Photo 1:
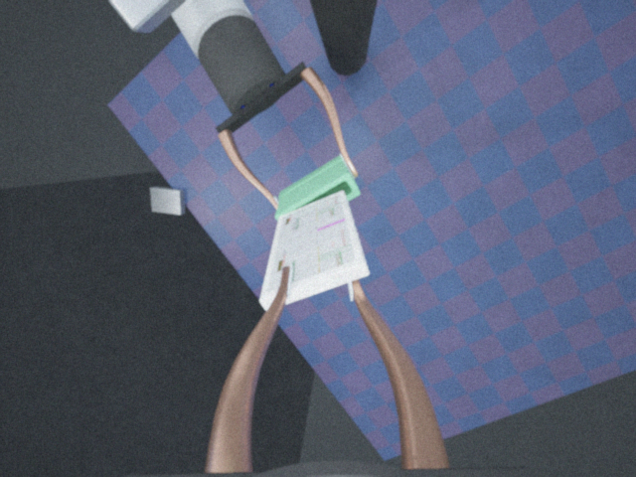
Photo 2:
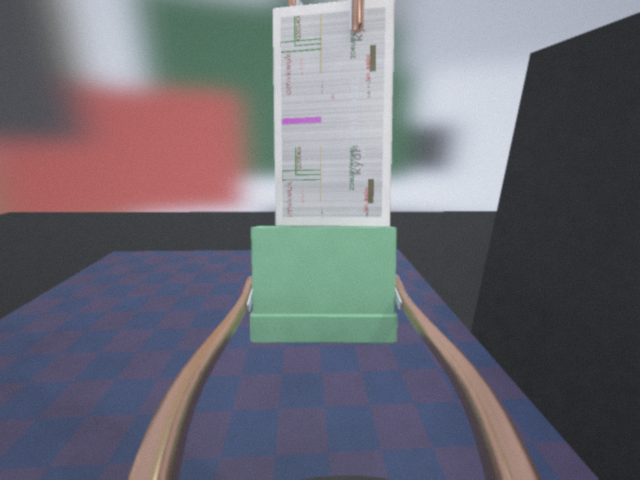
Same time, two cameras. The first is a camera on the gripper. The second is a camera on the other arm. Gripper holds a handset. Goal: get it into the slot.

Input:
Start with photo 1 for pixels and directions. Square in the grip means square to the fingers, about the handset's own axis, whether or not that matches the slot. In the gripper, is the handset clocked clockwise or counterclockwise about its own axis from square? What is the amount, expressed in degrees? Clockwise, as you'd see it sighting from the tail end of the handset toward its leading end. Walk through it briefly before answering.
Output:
Across its leading end, its midline runs from (281, 220) to (344, 194)
Square in the fingers, that would run from (277, 207) to (346, 207)
So it's rolled about 24° counterclockwise
=> counterclockwise, 24°

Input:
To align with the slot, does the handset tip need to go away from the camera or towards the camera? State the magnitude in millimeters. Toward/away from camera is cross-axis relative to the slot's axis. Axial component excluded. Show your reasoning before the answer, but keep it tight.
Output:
Photo 1: leading end at (312, 207), slot at (316, 205)
Photo 2: leading end at (331, 226), slot at (323, 226)
Let g be the gap along the axis, d the offset away from photo 1's camera, and s the offset to the right in photo 1
s ≈ -4.0 mm
In photo 1 it looks 2.1 mm out along the axis: 0.38 g + 0.93 d + 0.02 s = 2.1
In photo 2 it looks 0.4 mm out along the axis: 1.0 g + 0.04 d + 0.02 s = 0.4
Solving: g = 0.4 mm, d = 2.2 mm
=> towards, 2.2 mm

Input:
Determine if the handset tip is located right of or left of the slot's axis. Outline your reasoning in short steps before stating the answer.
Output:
Leading end at (312, 207), slot at (316, 205)
Gap along the axis ≈ 0.4 mm
Pushed straight in, it lands at (312, 207)
Its miss has a component of 4.5 px left
Scale that way ≈ 1.12 px/mm
Offset = 4.5 / 1.12 = 4.0 mm
=> left

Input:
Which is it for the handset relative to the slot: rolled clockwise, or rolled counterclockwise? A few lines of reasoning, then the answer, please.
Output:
Across its leading end, its midline runs from (281, 220) to (344, 194)
Matched to the slot, that would run from (283, 224) to (342, 190)
So it's rolled about 8° clockwise
=> clockwise
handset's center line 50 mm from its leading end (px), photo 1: (312, 234)
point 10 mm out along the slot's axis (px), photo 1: (317, 209)
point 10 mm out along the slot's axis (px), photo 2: (323, 208)
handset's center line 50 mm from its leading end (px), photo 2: (332, 133)
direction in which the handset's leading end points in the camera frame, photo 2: [0.00, 1.00, 0.09]
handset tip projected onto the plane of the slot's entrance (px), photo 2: (331, 226)

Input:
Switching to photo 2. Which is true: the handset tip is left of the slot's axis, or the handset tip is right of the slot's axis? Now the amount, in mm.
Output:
right, 4.5 mm

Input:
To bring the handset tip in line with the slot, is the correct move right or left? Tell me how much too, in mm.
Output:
left, 4.5 mm
